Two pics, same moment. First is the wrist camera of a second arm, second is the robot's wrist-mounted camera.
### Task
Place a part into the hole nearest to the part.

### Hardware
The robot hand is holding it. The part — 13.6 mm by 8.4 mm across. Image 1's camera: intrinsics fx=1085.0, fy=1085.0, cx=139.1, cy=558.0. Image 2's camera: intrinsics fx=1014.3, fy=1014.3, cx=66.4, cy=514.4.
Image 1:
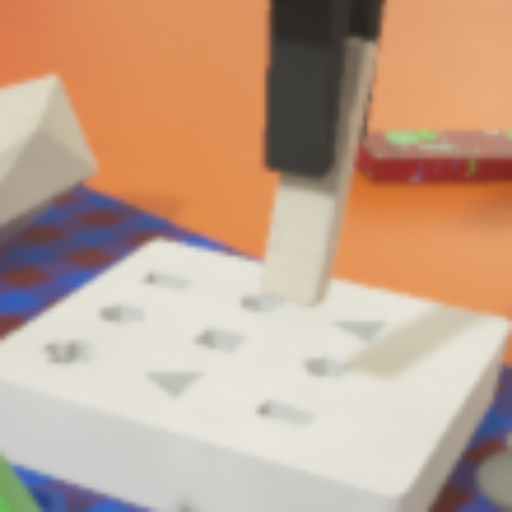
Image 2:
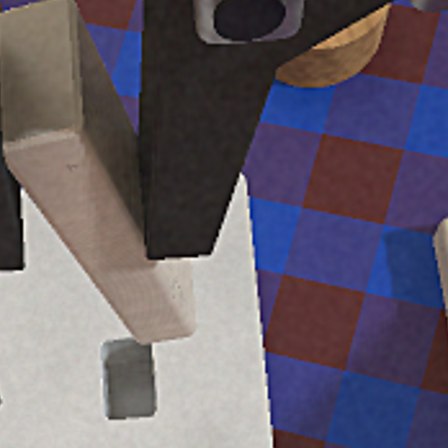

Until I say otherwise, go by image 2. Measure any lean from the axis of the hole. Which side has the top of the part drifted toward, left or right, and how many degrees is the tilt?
Left, 10°

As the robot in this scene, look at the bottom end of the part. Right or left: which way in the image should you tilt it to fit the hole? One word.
left

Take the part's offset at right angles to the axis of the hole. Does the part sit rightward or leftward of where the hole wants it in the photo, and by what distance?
Rightward, 7 mm

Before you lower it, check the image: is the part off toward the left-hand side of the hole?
No

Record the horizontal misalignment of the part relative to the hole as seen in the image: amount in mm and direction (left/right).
7 mm right
